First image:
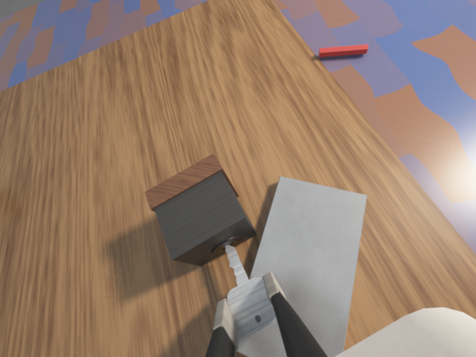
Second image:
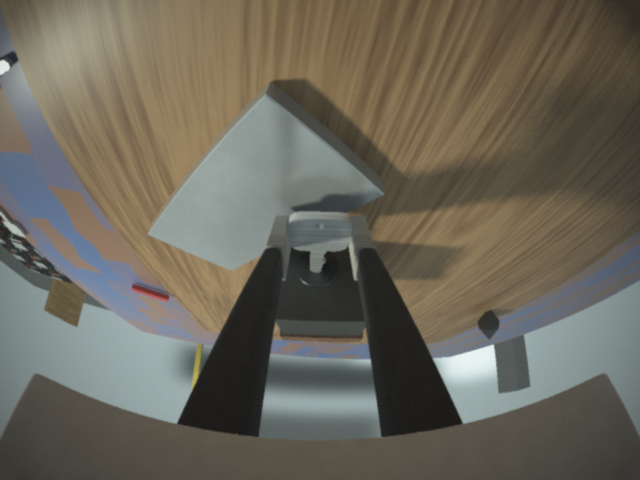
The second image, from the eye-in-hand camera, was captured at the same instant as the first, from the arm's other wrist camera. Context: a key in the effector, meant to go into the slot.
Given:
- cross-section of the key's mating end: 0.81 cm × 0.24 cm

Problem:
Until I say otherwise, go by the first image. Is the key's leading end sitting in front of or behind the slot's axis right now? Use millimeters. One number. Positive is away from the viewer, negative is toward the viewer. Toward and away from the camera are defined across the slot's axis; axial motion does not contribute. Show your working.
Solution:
The first image: tip at (227, 246), slot at (228, 246)
The second image: tip at (317, 270), slot at (317, 267)
Let g be the gap along the axis, d the offset away from the first image's camera, and s the offset to the right in the first image
s ≈ -0.3 mm
In the first image it looks -0.4 mm out along the axis: 0.97 g + 0.25 d = -0.4
In the second image it looks -1.9 mm out along the axis: 0.43 g + 0.88 d + 0.19 s = -1.9
Solving: g = 0.1 mm, d = -2.2 mm
Answer: -2.2
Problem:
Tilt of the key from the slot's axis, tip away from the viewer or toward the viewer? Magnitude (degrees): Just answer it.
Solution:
0°
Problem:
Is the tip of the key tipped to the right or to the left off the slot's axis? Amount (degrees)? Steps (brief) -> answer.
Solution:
Tip at (227, 246)
50 mm back along its center line: (260, 323)
If it were straight, that would be at (263, 321)
The difference has a component of 3.4 px to the left
At about 1.72 px/mm, that's 3.4 / 1.72 = 2.0 mm
Its rear end leans asin(2.0 / 50) = 2° that way, so its tip points to the right
Answer: Right, 2°
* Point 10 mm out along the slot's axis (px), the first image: (234, 259)
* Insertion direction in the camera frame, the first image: [-0.45, -0.76, 0.47]
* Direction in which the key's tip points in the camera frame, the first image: [-0.41, -0.78, 0.47]
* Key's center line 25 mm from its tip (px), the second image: (318, 249)
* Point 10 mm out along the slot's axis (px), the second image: (317, 259)
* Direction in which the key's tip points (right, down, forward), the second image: [-0.04, 0.51, 0.86]
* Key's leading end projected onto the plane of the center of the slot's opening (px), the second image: (317, 270)
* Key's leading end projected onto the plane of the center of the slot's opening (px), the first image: (227, 245)
